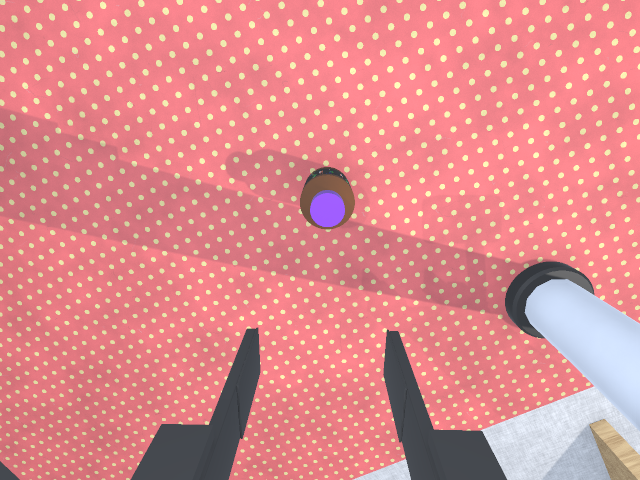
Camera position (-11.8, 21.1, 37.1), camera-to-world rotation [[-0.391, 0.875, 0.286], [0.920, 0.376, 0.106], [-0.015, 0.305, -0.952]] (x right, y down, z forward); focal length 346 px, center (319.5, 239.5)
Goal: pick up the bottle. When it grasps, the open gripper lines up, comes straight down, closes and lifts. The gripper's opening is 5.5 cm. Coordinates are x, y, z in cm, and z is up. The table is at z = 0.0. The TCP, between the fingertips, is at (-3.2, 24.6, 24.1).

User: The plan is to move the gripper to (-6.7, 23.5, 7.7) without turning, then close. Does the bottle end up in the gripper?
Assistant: Yes.

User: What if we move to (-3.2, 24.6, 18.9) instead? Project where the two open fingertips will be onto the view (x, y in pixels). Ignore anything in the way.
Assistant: (275, 295) and (370, 297)

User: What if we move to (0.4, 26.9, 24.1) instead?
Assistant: (280, 426) and (395, 428)

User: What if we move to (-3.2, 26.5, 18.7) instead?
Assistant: (306, 305) and (398, 307)

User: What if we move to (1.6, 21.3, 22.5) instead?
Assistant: (174, 381) and (281, 383)

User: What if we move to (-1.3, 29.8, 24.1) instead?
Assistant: (348, 419) and (466, 422)

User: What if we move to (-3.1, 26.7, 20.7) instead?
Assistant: (306, 326) and (408, 328)
